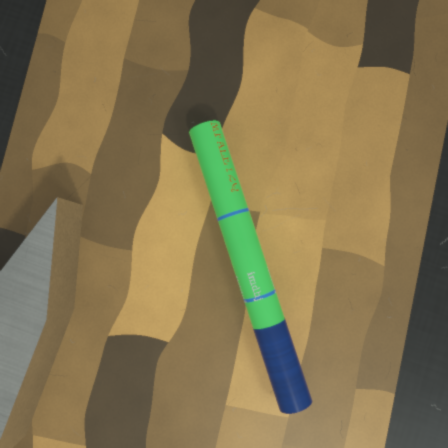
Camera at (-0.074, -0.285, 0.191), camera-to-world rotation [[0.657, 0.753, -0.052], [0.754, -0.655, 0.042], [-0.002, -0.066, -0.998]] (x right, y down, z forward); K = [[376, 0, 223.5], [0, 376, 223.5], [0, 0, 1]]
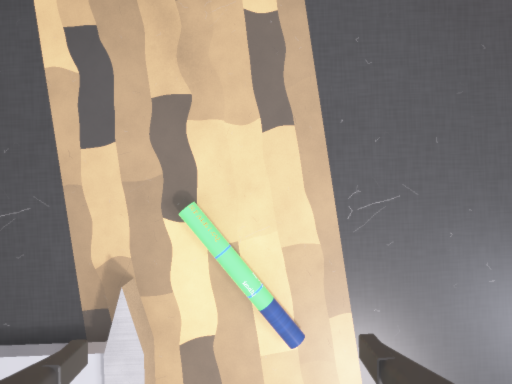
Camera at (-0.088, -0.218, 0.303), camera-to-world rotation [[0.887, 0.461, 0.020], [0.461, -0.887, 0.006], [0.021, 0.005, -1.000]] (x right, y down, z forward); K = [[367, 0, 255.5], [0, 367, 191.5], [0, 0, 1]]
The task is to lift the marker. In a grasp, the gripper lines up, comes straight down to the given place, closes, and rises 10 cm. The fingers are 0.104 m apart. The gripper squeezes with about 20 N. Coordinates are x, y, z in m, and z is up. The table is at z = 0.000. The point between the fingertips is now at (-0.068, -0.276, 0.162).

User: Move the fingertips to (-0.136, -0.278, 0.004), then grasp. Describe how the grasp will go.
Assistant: A finger catches its edge, and pushes it aside.
